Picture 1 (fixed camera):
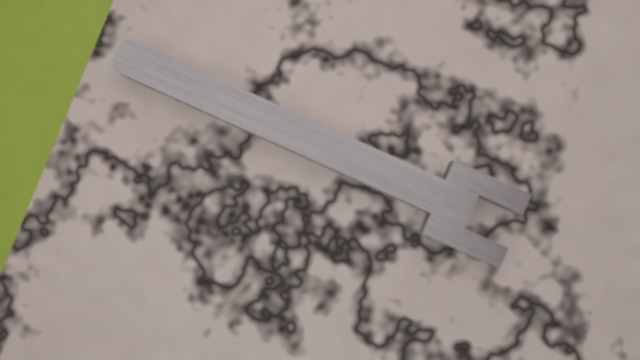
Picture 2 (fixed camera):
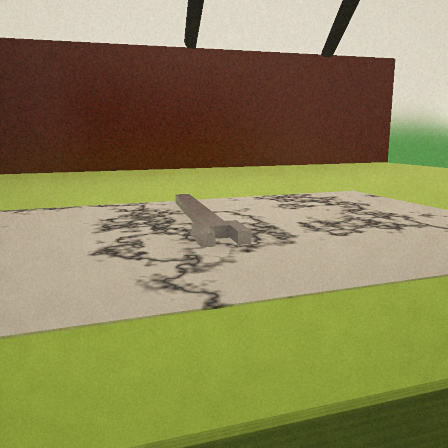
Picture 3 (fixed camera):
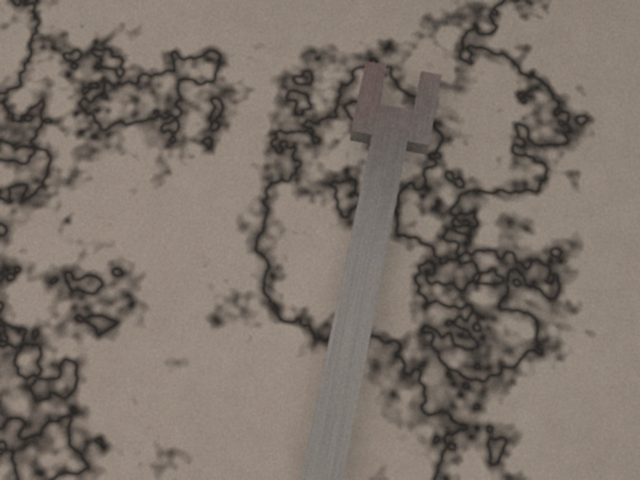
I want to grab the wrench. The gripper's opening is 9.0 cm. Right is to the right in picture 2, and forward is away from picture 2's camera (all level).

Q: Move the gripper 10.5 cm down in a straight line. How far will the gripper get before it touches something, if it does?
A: All the way
